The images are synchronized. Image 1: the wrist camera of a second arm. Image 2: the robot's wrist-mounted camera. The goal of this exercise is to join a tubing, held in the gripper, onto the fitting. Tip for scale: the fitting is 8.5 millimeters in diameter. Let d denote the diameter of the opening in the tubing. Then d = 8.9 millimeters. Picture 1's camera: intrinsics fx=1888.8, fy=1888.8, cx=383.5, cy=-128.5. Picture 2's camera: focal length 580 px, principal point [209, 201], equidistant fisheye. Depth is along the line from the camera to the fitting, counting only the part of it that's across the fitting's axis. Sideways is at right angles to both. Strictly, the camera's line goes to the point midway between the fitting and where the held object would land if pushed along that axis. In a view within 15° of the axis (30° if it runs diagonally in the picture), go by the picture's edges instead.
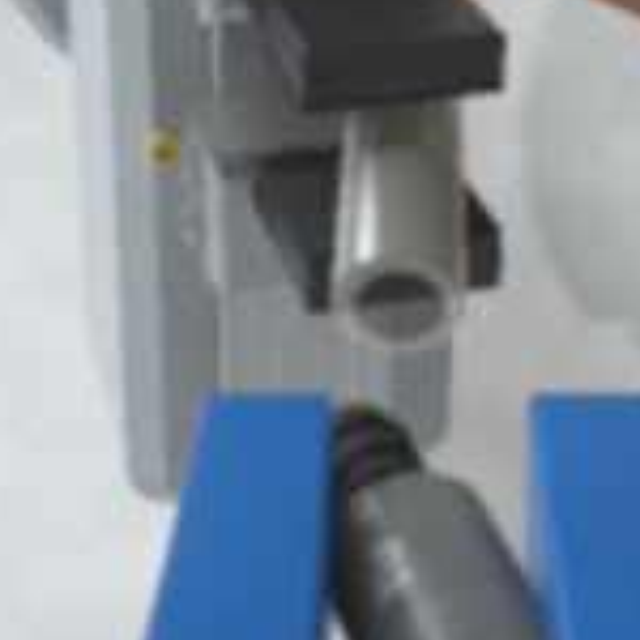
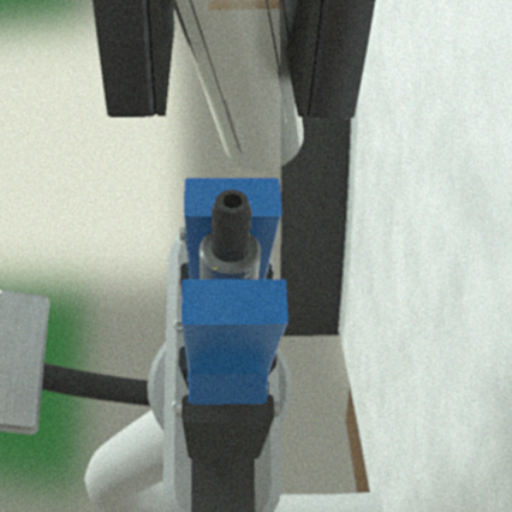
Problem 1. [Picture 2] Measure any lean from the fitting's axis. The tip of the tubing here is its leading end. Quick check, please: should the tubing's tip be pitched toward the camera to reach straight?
Yes
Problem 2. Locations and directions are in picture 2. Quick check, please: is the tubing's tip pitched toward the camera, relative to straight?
No
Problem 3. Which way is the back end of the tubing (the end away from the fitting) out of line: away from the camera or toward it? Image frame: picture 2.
Toward it
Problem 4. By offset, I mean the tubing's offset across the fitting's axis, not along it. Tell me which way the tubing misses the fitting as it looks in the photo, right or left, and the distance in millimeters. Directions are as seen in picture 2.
Right, 5 millimeters
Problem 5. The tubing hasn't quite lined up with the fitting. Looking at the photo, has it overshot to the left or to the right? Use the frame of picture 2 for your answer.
It has overshot to the right.
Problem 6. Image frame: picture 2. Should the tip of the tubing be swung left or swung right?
It should be swung left.
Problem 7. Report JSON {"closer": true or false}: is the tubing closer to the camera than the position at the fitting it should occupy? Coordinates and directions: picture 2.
{"closer": true}
